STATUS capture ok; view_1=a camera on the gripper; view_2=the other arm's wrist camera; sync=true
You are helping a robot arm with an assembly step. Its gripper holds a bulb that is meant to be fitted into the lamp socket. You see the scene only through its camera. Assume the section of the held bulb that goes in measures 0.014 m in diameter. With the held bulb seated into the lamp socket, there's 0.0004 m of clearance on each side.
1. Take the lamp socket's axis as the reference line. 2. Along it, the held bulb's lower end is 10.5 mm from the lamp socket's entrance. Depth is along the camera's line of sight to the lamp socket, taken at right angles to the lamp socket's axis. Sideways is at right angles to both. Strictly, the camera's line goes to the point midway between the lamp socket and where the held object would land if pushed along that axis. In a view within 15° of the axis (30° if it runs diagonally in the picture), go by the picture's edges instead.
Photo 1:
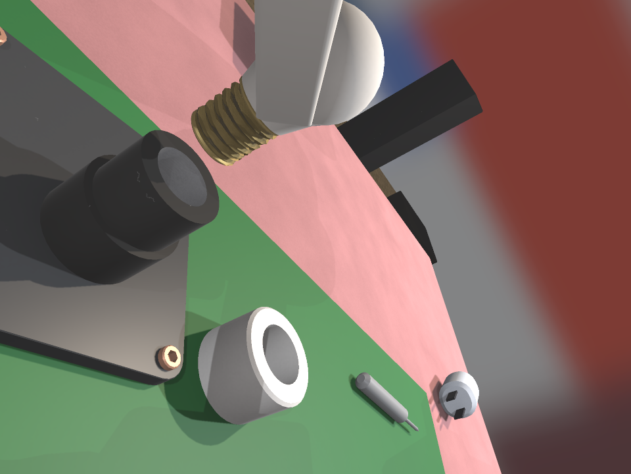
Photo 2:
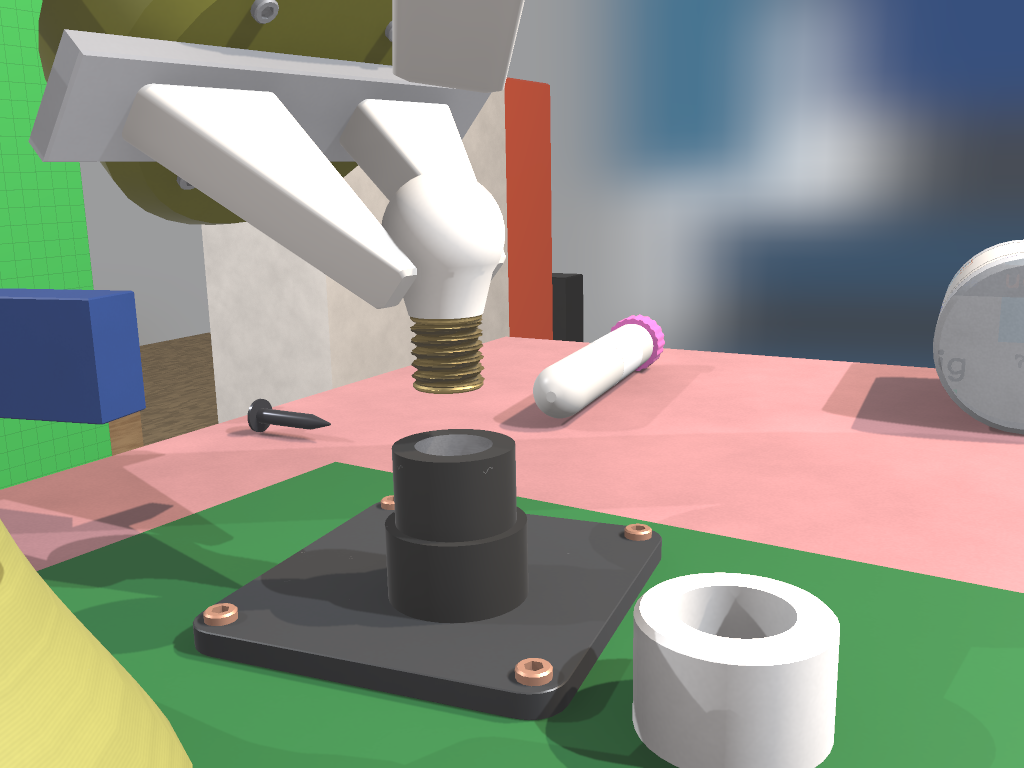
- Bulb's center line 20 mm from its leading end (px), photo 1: [287, 89]
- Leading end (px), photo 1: [212, 138]
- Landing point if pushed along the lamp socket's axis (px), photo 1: [177, 162]
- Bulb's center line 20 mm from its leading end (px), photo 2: [444, 281]
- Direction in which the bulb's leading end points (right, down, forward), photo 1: [-0.84, 0.42, 0.35]
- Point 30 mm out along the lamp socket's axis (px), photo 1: [293, 106]
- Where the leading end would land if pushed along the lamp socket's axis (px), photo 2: [450, 439]
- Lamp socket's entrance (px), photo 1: [183, 176]
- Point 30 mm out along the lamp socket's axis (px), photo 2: [448, 286]

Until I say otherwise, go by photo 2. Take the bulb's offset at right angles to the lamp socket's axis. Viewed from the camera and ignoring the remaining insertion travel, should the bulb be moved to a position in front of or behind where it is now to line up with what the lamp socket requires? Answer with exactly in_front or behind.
in_front

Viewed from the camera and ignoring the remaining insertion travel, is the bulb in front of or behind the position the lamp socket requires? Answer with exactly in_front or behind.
behind
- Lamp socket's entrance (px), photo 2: [453, 444]
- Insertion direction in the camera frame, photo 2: [0.02, 0.98, 0.21]
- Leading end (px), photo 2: [448, 386]
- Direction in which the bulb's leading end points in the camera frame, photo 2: [0.02, 0.98, 0.21]

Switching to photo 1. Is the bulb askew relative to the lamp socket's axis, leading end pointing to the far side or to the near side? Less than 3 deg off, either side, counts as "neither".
neither
